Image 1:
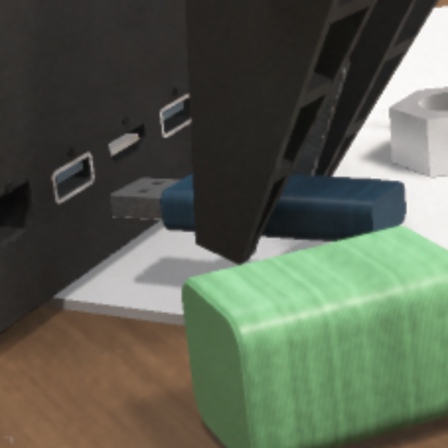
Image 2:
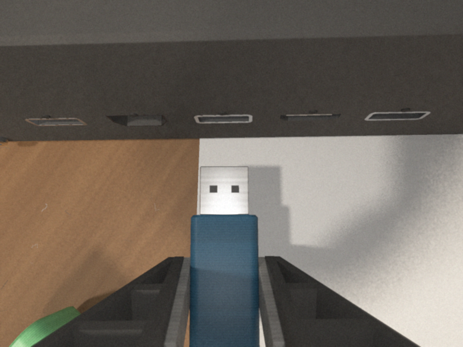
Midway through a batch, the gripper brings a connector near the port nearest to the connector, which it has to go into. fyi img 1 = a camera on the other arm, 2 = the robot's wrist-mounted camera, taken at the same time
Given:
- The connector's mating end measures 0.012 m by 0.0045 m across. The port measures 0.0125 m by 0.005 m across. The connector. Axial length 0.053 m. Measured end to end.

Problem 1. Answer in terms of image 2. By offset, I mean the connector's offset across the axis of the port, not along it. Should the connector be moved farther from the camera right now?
No
